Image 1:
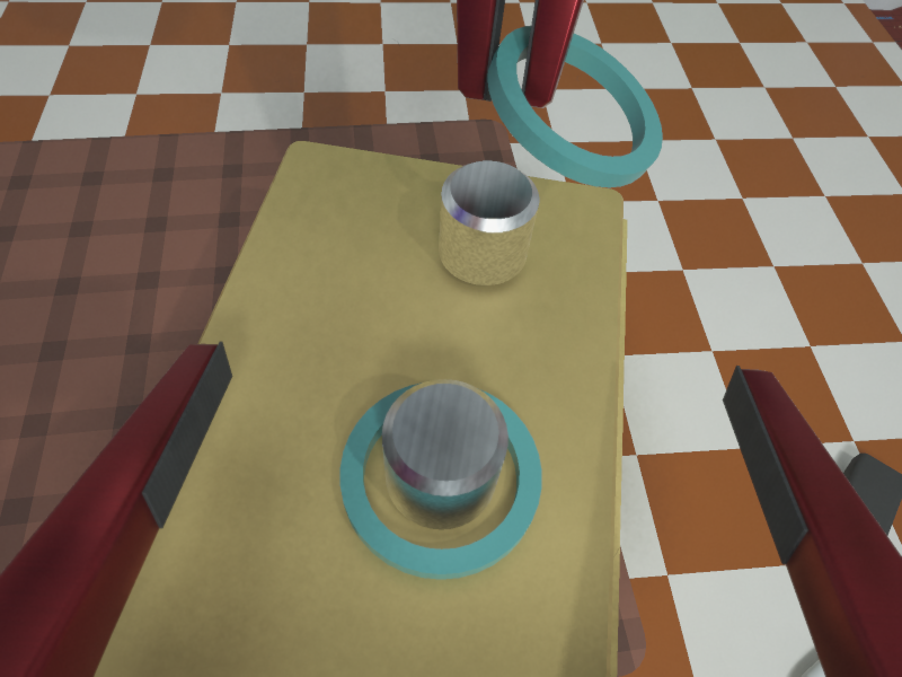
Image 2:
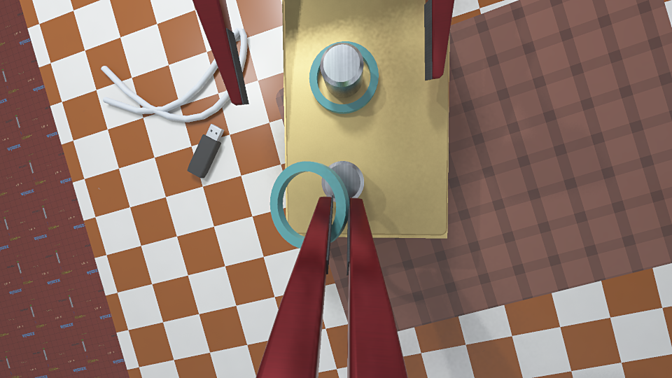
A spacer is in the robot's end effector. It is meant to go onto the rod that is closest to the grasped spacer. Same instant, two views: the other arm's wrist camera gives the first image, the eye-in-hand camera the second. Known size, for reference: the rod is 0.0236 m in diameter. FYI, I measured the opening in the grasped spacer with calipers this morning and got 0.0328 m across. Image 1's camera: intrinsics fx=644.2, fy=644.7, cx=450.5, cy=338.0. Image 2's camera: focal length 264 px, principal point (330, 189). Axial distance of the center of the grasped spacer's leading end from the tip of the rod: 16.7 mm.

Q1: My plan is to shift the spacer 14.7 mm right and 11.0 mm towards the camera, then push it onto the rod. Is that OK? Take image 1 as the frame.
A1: No. That move goes the wrong way. Swing the spacer's tail end 20.7 deg left, pivoting on its leading end. Move the spacer 14.7 mm left and 11.0 mm towards the camera. Then guide it straight on.
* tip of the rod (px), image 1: (491, 189)
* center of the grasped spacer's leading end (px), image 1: (571, 111)
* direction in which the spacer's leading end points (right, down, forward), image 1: [-0.39, 0.44, 0.81]
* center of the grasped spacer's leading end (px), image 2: (310, 204)
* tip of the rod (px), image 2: (342, 182)
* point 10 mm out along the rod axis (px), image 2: (341, 182)
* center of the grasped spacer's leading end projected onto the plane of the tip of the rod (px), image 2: (315, 201)
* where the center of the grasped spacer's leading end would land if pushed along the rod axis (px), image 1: (557, 168)
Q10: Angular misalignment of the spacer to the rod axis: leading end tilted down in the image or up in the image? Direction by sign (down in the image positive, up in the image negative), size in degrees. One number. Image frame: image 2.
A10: 0.6
